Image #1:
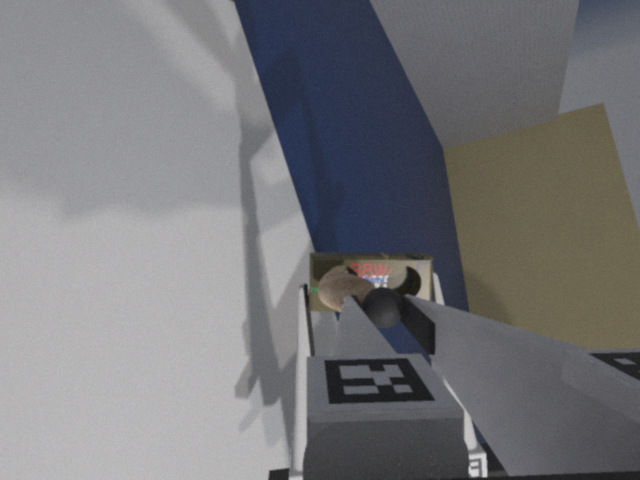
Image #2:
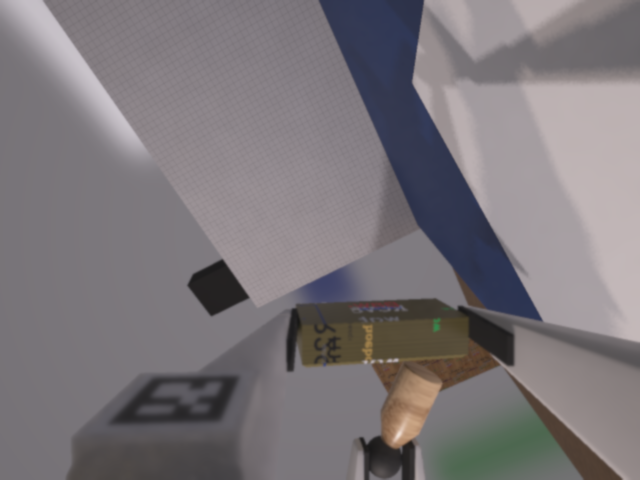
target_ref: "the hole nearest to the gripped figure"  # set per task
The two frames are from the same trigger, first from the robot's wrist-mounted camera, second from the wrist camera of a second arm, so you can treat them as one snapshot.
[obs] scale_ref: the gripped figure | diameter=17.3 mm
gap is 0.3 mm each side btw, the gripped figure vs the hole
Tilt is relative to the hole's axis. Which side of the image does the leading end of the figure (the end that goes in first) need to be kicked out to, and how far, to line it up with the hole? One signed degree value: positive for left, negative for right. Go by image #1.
-24.7°
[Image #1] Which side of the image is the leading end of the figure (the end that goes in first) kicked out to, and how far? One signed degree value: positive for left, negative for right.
24.7°
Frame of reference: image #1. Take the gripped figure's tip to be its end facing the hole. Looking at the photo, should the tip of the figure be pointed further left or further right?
It should be pointed further right.
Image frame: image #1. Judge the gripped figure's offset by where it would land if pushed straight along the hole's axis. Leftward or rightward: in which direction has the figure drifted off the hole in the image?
Leftward
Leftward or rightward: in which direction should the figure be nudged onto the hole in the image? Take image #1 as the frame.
Rightward
